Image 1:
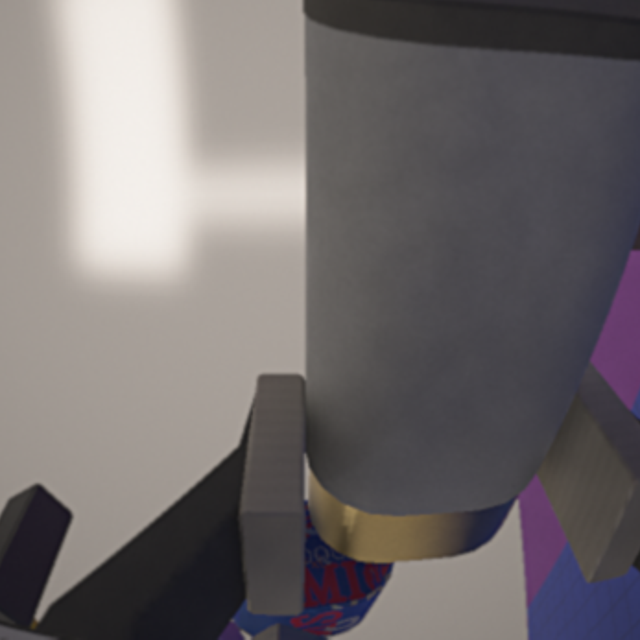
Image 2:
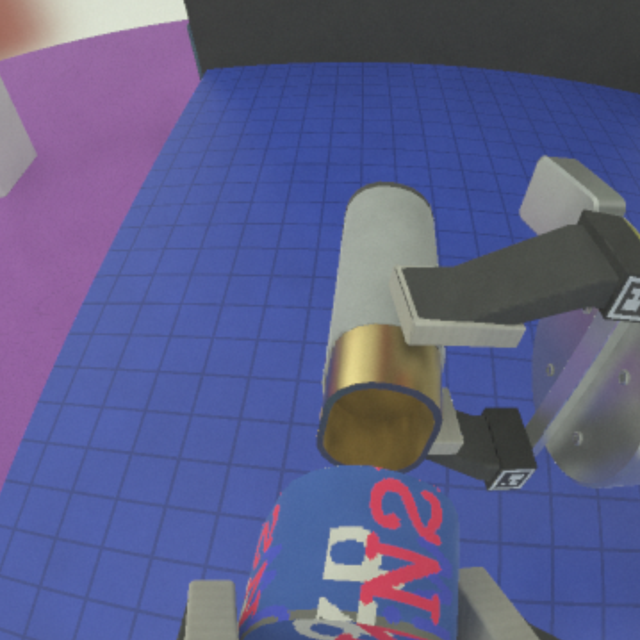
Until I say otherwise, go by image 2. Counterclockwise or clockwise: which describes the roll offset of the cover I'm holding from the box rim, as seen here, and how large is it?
Clockwise, 11°.
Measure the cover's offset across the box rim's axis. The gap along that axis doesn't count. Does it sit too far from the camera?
No.
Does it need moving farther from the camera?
Yes.
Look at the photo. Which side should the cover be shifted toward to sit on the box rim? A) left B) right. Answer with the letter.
B
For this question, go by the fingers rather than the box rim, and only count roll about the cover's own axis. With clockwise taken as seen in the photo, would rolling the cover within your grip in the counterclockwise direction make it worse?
No
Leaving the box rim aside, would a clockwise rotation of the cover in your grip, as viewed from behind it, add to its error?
Yes
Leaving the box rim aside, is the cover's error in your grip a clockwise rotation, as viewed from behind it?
Yes
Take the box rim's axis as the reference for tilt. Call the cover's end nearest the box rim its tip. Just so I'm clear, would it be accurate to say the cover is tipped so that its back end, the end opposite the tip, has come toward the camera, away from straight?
Yes
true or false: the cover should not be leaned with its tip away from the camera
true
